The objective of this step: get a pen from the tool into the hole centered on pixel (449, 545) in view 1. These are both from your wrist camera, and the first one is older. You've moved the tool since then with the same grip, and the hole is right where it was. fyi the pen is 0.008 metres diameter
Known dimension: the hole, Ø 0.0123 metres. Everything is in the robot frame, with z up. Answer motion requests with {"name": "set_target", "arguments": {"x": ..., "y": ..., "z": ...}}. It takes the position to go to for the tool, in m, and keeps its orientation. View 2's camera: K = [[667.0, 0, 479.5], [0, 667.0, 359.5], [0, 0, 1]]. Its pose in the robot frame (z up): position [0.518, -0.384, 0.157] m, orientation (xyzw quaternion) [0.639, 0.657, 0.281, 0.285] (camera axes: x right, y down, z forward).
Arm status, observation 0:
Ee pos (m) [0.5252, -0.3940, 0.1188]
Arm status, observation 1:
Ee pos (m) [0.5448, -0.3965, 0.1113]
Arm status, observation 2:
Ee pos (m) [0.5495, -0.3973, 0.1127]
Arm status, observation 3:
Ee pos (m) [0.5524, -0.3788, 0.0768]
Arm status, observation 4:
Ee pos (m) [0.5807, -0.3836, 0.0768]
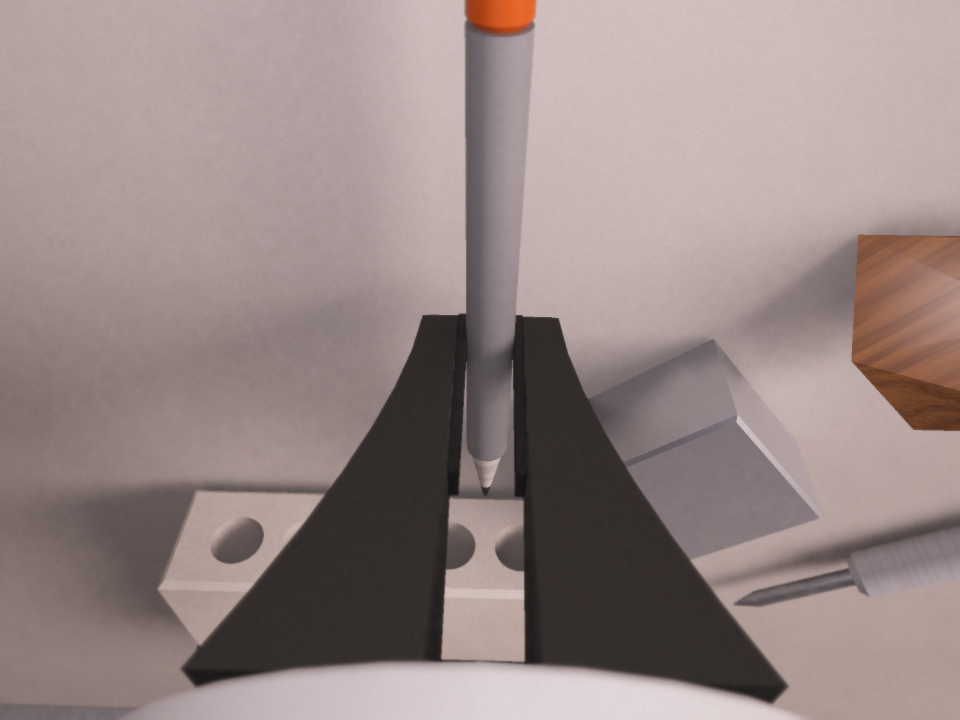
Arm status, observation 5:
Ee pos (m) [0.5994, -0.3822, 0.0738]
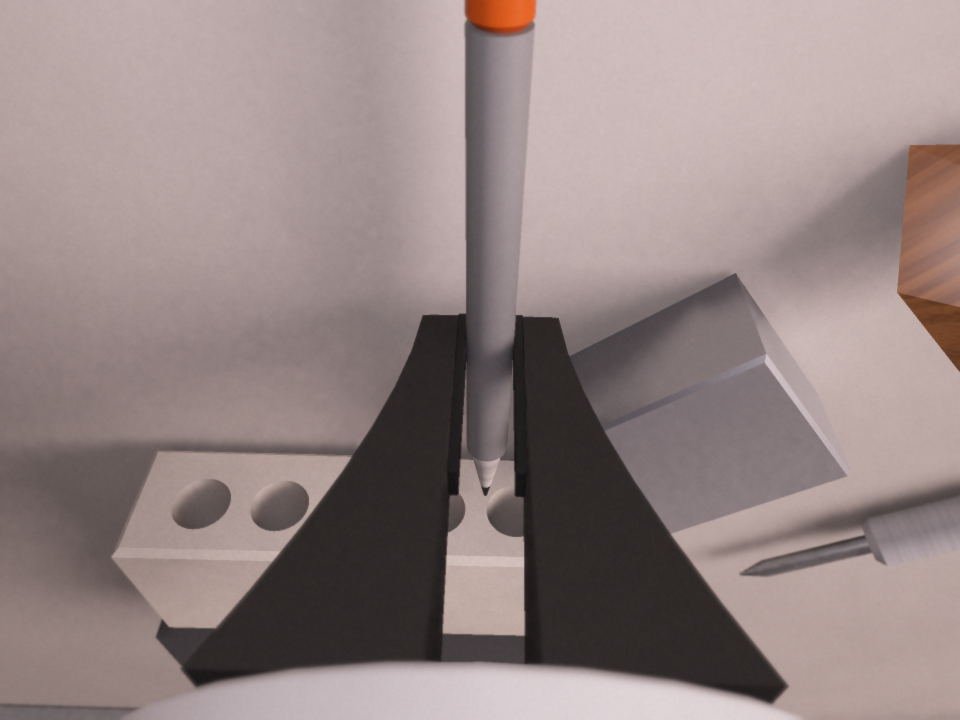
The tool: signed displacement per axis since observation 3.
[0.0470, -0.0034, -0.0030]
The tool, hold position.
{"name": "set_target", "arguments": {"x": 0.5994, "y": -0.3822, "z": 0.0738}}
